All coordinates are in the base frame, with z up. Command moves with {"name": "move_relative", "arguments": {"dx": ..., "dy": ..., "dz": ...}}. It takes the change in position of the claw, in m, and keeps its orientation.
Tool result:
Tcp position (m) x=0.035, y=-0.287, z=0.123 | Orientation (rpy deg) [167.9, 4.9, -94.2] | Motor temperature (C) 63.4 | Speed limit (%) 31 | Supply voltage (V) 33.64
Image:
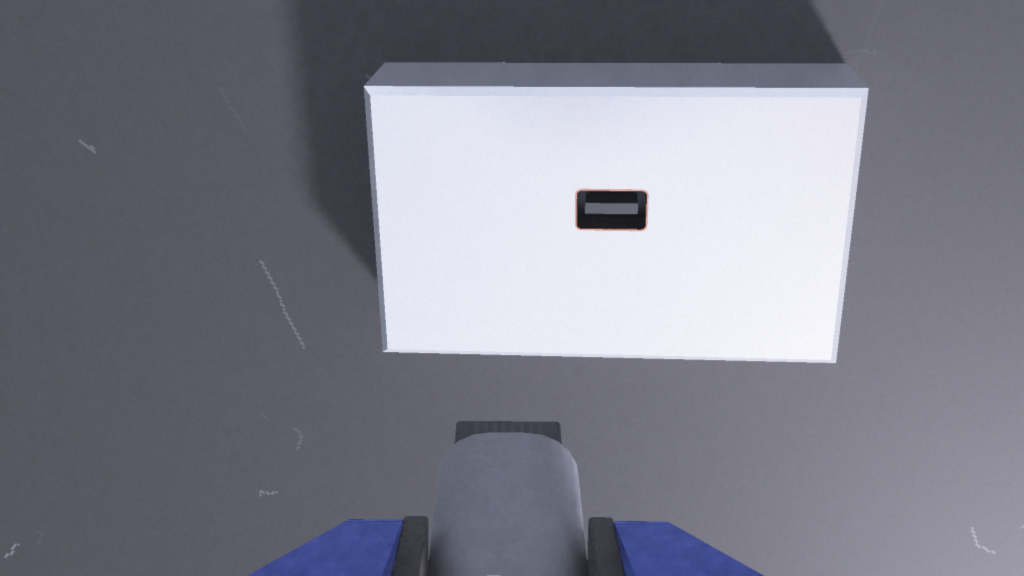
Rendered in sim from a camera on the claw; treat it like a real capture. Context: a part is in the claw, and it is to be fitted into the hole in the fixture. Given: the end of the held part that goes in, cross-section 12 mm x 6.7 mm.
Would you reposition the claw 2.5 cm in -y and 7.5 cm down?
{"name": "move_relative", "arguments": {"dx": 0.000, "dy": -0.025, "dz": -0.075}}
